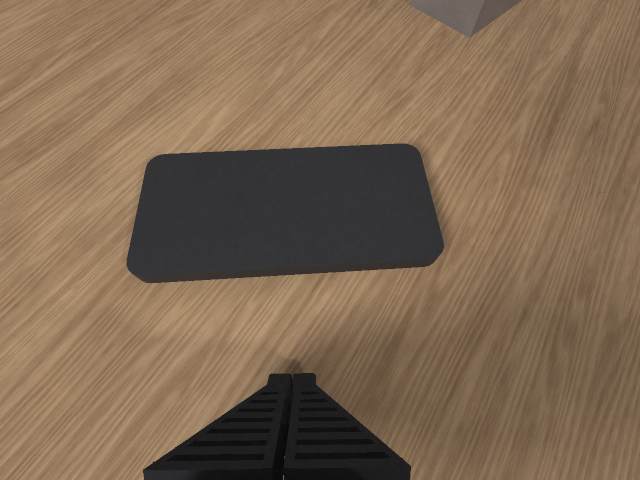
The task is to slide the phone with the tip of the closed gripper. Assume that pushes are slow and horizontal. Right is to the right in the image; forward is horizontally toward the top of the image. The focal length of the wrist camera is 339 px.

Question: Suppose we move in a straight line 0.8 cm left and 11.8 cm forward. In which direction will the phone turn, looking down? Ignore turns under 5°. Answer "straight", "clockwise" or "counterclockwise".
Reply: straight

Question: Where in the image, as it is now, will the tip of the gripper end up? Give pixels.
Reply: (285, 172)

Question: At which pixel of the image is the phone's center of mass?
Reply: (287, 207)

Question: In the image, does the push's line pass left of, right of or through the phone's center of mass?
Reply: Through it

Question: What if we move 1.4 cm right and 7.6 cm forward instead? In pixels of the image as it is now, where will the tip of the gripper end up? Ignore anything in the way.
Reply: (324, 234)
